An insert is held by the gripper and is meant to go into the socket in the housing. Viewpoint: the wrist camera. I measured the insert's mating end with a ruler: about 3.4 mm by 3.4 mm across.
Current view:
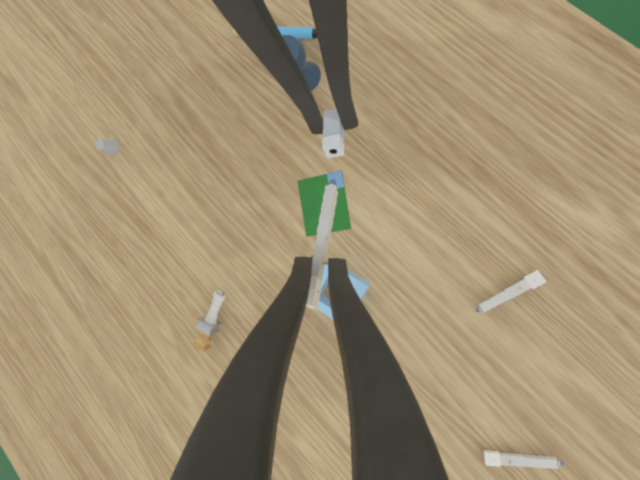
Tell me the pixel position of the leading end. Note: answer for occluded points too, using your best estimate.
(333, 179)
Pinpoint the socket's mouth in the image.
(333, 151)
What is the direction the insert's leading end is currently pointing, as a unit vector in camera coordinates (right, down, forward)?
[0.17, -0.94, 0.30]
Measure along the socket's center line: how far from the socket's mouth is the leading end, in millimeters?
14.8 mm
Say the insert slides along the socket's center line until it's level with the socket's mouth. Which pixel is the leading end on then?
(334, 153)
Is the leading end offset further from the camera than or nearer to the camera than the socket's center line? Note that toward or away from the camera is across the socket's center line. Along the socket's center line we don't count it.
Further
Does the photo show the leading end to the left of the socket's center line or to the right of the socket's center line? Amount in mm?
0.5 mm right
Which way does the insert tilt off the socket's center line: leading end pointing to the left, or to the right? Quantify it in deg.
7 degrees right
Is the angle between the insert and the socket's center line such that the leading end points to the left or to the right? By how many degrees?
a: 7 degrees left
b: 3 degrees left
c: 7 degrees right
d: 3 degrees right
c
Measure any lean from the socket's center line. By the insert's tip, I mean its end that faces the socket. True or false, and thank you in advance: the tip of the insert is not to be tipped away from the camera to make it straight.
False
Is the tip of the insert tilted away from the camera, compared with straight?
No
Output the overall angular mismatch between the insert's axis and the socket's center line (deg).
10
